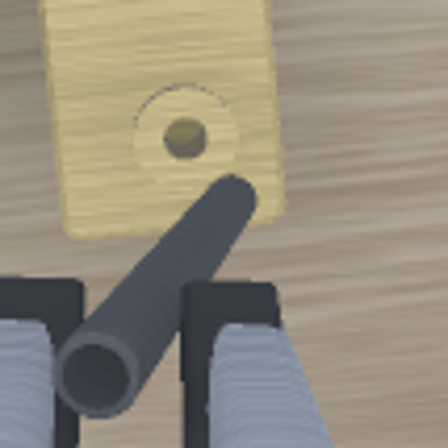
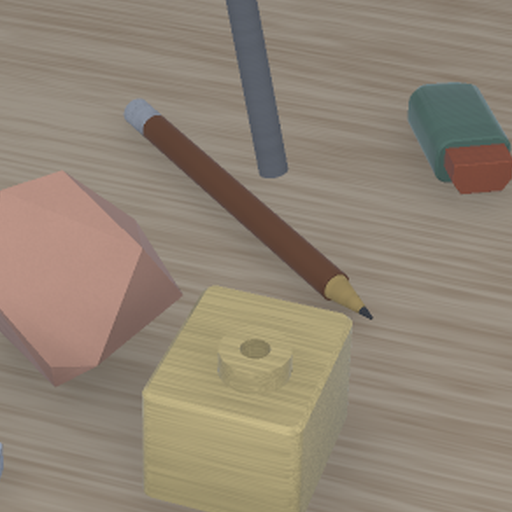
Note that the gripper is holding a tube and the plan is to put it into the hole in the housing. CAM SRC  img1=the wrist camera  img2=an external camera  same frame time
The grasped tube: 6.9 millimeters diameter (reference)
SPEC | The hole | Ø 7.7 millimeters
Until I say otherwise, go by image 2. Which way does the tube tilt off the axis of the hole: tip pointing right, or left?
Right
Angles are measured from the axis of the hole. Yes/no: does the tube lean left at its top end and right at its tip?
yes
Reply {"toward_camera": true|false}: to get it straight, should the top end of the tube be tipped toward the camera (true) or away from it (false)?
{"toward_camera": true}
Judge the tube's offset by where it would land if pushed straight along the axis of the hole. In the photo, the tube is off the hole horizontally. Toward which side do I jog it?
The left side
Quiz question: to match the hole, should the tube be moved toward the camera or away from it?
Away from it
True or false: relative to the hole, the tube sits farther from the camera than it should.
False
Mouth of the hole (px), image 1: [185, 139]
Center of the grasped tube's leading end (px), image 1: [231, 200]
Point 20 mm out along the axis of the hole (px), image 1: [190, 154]
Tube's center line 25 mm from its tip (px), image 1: [202, 238]
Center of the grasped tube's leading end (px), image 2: [273, 171]
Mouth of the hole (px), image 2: [255, 348]
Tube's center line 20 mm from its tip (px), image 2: [259, 94]
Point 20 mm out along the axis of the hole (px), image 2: [257, 283]
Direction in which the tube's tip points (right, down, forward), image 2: [0.16, 0.91, 0.39]
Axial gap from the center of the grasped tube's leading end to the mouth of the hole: 54.3 mm
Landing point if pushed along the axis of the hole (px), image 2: [267, 356]
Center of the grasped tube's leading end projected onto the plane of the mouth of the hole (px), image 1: [208, 146]
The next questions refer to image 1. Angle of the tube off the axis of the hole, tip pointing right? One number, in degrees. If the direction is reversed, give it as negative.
12
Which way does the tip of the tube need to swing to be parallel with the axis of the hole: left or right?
Left
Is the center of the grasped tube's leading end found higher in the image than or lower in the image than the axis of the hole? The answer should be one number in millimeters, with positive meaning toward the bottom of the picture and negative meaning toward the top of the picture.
1.3
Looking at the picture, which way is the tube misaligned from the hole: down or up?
Down
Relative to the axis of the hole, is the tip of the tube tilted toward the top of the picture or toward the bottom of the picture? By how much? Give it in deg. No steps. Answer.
0°
